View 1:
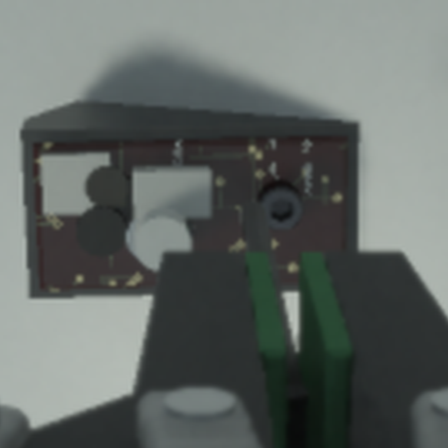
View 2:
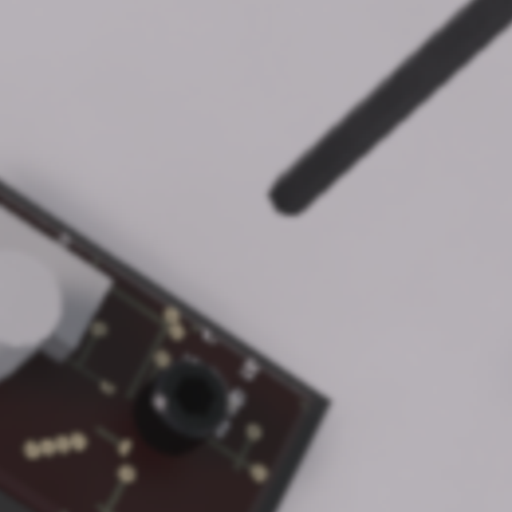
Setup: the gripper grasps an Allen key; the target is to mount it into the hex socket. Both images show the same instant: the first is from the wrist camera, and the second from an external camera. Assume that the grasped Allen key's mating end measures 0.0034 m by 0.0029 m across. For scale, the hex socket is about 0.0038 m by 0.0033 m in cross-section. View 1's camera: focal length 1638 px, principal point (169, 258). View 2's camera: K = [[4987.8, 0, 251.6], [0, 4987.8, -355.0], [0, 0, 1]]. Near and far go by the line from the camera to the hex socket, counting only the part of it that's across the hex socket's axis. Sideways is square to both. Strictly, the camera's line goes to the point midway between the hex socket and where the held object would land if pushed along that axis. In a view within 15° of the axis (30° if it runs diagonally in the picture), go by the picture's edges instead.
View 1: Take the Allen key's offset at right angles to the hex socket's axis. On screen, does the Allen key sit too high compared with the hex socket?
Yes

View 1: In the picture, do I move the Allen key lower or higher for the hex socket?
Move it lower in the picture.

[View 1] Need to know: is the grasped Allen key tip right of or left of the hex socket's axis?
left

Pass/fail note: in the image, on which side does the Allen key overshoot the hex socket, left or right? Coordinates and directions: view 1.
Left

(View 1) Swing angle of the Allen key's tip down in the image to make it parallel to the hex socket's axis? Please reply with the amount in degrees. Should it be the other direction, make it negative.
0

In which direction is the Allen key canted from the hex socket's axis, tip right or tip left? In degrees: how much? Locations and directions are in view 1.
0°
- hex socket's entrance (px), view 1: (281, 210)
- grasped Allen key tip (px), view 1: (252, 211)
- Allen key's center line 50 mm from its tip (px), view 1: (277, 343)
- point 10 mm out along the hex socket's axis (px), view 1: (286, 229)
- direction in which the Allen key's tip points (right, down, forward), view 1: [0.00, -0.28, 0.96]
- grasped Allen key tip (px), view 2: (285, 198)
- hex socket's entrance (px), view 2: (194, 396)
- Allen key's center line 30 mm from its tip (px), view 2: (457, 42)
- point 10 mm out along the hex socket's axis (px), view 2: (245, 352)
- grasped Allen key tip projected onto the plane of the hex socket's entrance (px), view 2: (171, 303)
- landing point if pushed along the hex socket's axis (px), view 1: (244, 170)
